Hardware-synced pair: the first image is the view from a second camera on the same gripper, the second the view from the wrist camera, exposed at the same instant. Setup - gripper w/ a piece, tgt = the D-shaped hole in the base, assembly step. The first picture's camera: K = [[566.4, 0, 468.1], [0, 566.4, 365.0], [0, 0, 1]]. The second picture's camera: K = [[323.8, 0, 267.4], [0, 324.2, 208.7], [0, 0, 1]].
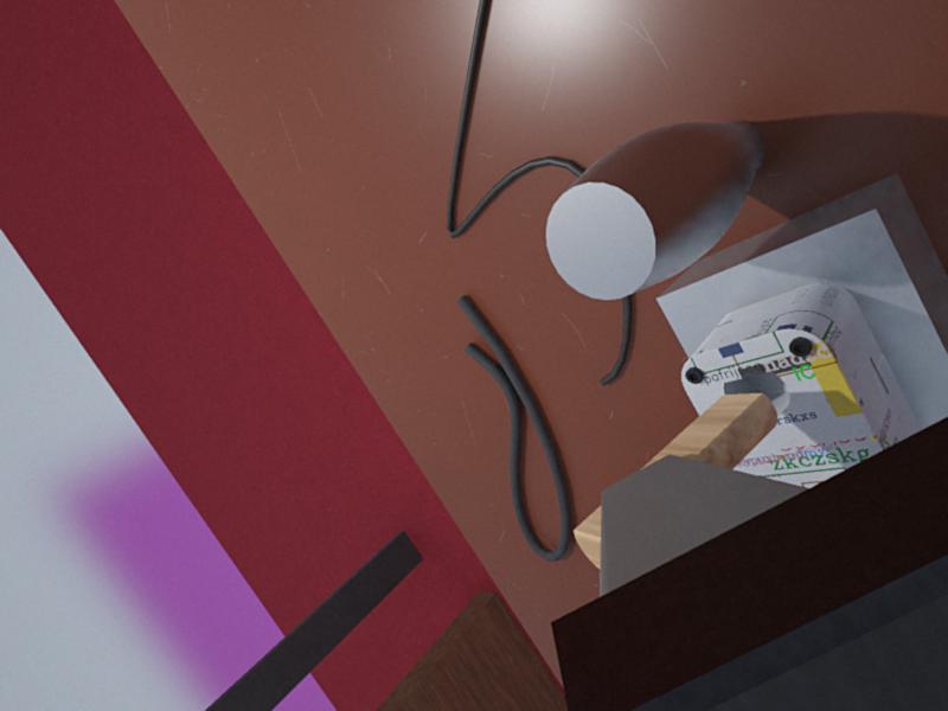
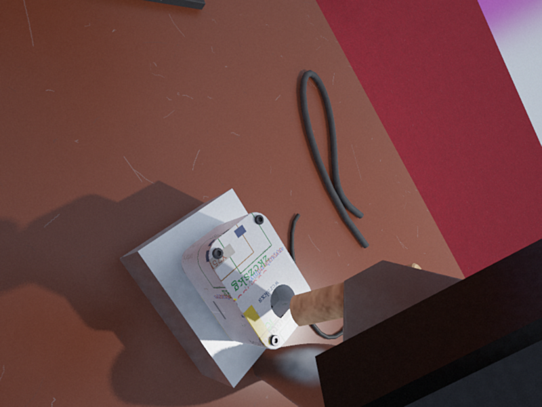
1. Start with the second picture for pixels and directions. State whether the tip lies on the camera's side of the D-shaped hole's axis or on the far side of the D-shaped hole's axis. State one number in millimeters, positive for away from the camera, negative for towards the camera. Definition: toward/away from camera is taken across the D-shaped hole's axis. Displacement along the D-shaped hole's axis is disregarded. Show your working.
The second picture: tip at [298, 310], D-shaped hole at [283, 301]
The first picture: tip at [750, 406], D-shaped hole at [755, 393]
Let g be the gap along the axis, d the offset away from the second picture's camera, and s the offset downward in the second picture
s ≈ 4.2 mm
In the second picture it looks 6.9 mm out along the axis: 0.63 g + 0.78 d - 0.02 s = 6.9
In the first picture it looks 0.6 mm across the axis (right is positive): -0.99 d - 0.13 s = 0.6
Solving: g = 12.5 mm, d = -1.2 mm
So: -1.2
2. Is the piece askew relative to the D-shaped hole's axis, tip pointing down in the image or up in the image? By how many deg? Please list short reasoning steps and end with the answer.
Tip at [298, 310]
20 mm back along its center line: [335, 302]
If it were straight, that would be at [330, 312]
The difference has a component of 10.2 px up in the image
At about 2.48 px/mm, that's 10.2 / 2.48 = 4.1 mm
Its tail end leans asin(4.1 / 20) = 12° that way, so its tip points down in the image
So: down, 12°
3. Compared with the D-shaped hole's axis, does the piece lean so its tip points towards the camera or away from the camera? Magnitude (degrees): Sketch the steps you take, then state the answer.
Tip at [298, 310]
20 mm back along its center line: [335, 302]
If it were straight, that would be at [330, 312]
The difference has a component of 7.0 px away from the camera
At about 1.63 px/mm, that's 7.0 / 1.63 = 4.3 mm
Its tail end leans asin(4.3 / 20) = 12° that way, so its tip points towards the camera
So: towards, 12°
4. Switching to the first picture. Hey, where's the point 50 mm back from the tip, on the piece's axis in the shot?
[618, 532]
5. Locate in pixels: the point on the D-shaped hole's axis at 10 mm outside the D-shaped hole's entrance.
[743, 412]
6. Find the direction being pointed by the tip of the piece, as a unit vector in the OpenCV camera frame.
[0.77, -0.52, 0.38]
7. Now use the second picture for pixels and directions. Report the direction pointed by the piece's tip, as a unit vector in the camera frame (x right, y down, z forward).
[-0.75, 0.36, 0.56]
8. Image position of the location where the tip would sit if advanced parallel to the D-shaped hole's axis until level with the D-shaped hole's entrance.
[281, 310]
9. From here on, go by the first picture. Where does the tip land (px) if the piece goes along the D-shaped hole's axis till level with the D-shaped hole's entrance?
[765, 382]
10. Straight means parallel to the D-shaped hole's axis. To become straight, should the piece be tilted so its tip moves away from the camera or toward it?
It should be tilted so its tip moves away from the camera.
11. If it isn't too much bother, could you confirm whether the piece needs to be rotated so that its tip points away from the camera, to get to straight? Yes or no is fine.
Yes
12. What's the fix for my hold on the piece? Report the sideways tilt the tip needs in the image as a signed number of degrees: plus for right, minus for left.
-11°
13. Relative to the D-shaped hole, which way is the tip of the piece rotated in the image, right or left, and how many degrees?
Right, 11 degrees
